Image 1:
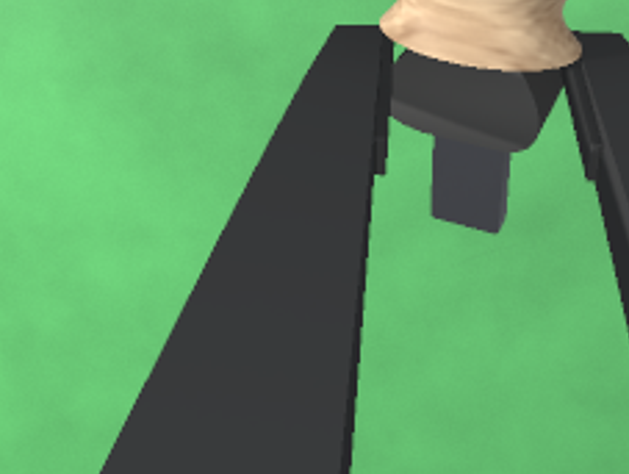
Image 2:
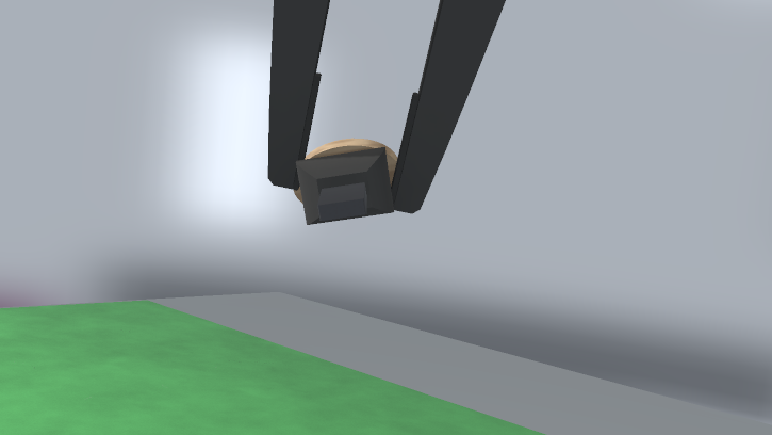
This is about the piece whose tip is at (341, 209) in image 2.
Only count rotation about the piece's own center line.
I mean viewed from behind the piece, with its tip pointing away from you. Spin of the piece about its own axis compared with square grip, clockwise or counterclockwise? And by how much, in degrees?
21° clockwise
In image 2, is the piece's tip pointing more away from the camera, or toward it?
toward
